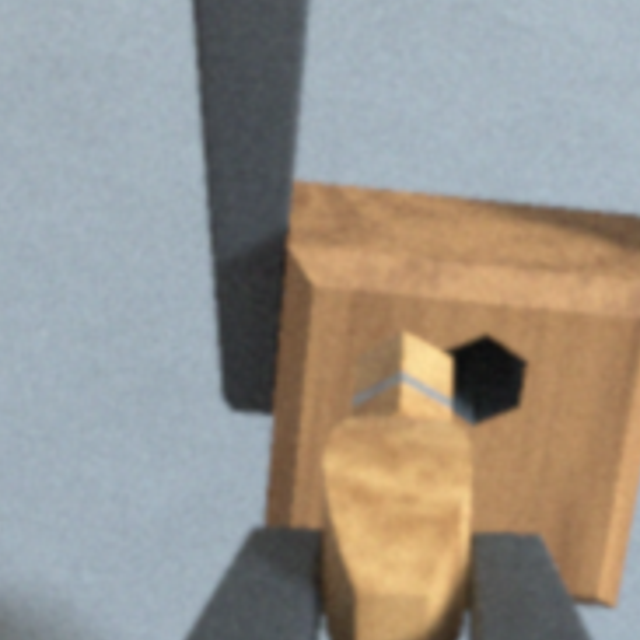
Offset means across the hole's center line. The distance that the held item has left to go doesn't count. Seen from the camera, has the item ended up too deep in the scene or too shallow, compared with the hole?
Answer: Too shallow

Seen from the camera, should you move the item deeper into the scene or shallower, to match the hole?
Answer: Deeper

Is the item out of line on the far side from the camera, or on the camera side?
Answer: On the camera side, 5.3 mm.

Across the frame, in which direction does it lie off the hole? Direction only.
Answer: left

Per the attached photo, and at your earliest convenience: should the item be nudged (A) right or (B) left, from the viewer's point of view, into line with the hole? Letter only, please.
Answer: A

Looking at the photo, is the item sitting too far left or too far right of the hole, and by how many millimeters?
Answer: Too far left, 6.3 mm

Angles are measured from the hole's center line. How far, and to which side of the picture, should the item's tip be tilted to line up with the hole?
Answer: 1.8° to the left

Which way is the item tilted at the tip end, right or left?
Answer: Right

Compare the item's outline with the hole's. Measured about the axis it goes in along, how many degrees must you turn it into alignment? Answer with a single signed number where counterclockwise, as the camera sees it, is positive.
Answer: -5.2 degrees

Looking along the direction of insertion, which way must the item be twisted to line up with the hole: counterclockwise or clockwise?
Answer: clockwise

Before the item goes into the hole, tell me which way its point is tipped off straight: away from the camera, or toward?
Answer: Away

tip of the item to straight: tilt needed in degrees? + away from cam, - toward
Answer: -4.0°

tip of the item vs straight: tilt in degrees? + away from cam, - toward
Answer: +4.0°
